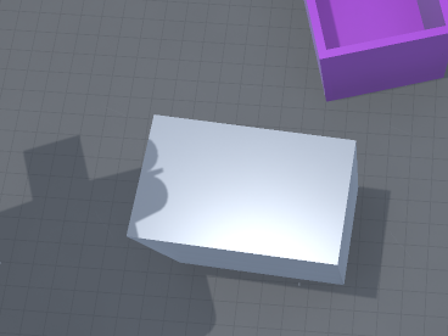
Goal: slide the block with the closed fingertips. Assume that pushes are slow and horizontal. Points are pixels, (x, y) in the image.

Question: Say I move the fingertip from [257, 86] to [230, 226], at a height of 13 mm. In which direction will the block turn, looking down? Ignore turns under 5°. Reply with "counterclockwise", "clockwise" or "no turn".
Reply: counterclockwise
